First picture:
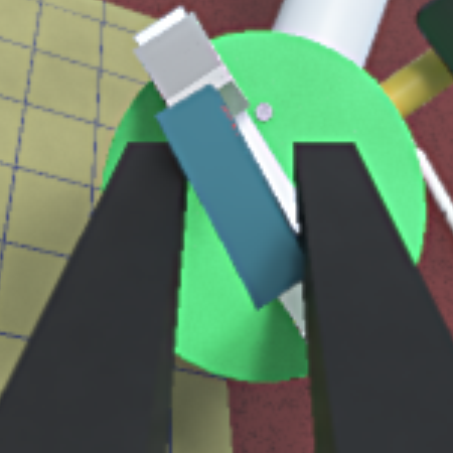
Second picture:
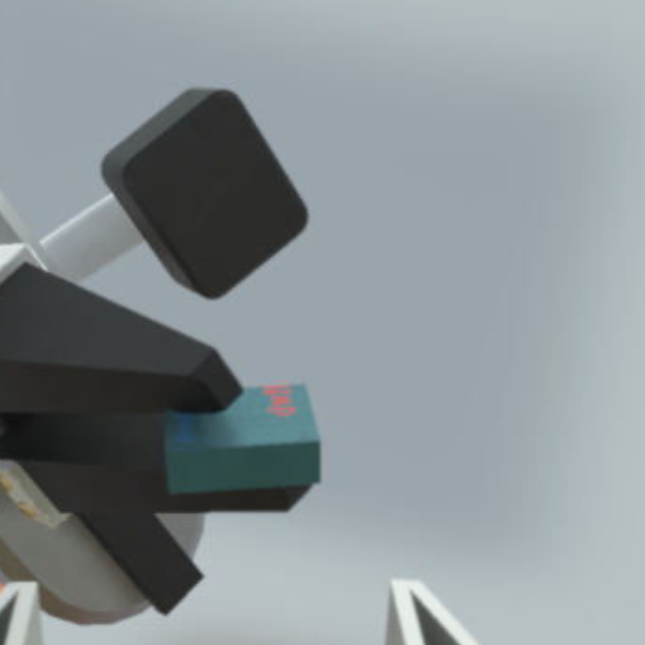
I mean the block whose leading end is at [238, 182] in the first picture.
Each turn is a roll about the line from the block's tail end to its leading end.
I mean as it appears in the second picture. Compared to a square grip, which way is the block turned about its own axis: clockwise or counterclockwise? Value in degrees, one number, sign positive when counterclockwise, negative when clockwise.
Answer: -30.1
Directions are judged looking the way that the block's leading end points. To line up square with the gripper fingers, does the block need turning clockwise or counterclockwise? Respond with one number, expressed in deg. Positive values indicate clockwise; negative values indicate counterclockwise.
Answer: 30.1
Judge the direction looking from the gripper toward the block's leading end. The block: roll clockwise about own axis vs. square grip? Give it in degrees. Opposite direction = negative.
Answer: -30.1
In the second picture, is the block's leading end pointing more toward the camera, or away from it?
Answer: Toward
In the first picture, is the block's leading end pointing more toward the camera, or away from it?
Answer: Away
